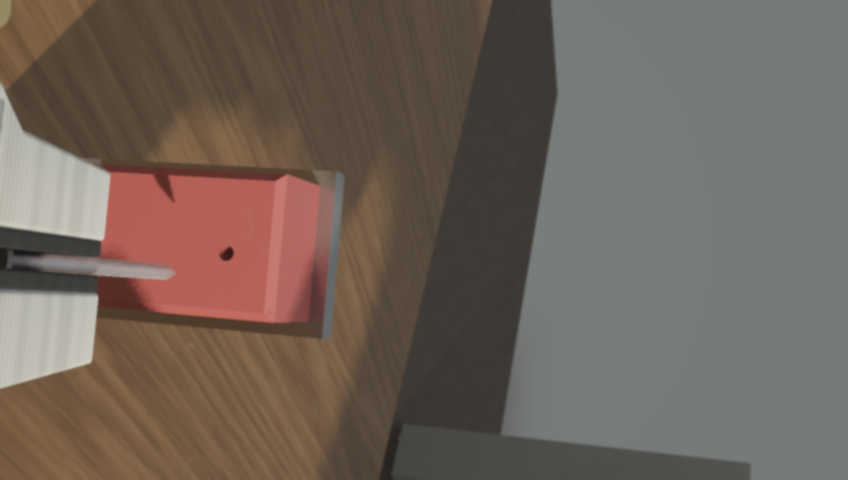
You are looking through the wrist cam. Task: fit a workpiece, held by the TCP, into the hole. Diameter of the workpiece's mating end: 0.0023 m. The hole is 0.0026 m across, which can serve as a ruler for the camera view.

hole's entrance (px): (226, 253)
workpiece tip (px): (175, 272)
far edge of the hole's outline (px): (218, 252)
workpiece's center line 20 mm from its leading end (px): (104, 267)
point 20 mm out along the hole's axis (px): (167, 245)
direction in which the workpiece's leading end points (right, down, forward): [0.23, 0.07, 0.97]
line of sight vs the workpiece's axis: 27°
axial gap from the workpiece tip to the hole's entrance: 0.0121 m
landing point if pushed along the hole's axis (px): (210, 275)
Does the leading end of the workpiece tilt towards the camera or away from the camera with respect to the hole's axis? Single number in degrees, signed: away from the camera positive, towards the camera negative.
0
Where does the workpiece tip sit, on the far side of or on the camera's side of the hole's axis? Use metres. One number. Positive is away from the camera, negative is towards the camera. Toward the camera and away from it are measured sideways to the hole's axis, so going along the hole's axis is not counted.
0.0023
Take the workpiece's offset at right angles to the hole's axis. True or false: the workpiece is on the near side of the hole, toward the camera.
False
